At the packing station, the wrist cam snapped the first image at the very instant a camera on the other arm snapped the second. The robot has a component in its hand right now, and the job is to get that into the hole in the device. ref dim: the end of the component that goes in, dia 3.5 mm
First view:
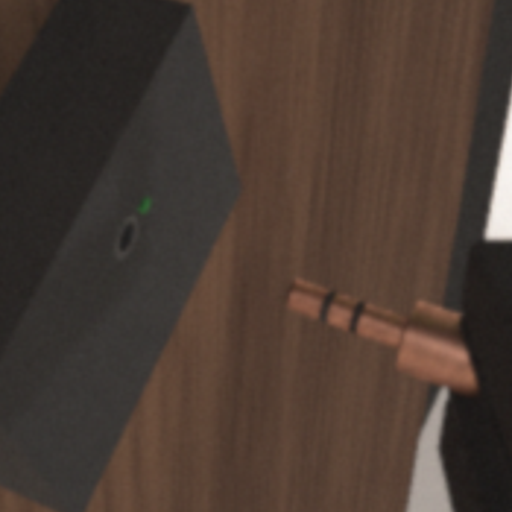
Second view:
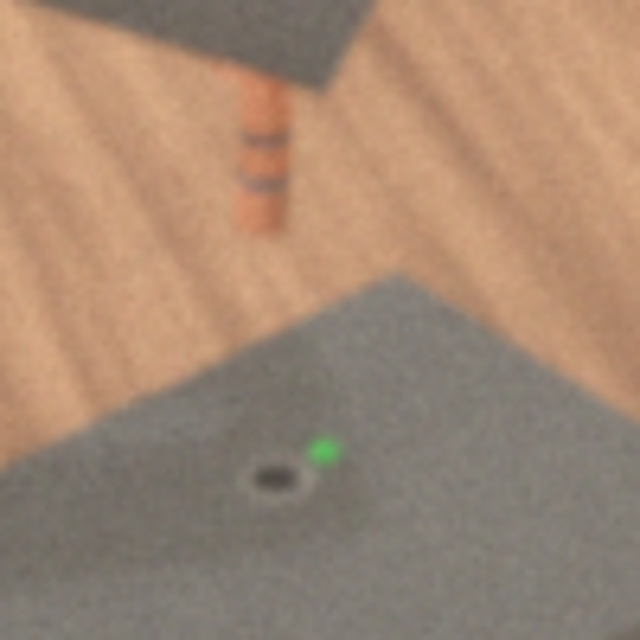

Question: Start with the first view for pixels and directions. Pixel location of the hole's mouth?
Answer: (126, 237)
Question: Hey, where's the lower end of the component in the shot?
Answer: (289, 292)
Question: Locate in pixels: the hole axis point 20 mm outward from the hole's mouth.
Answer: (280, 290)
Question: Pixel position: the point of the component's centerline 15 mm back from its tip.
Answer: (417, 338)
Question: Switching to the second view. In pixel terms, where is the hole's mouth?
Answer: (276, 478)
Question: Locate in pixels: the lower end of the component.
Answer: (262, 229)
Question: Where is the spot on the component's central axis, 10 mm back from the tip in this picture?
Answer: (265, 105)
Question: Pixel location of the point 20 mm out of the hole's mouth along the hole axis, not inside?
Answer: (270, 247)
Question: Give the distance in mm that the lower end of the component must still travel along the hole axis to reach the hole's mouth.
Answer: 21.3 mm
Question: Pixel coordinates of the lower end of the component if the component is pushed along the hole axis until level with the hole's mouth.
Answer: (269, 475)
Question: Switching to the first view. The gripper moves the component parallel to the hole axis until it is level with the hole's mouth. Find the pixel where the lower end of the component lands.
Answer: (125, 235)
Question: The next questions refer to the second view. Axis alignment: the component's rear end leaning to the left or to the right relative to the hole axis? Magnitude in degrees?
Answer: right, 2°
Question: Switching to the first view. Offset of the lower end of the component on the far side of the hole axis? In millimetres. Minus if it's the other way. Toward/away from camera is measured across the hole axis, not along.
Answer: -0.6
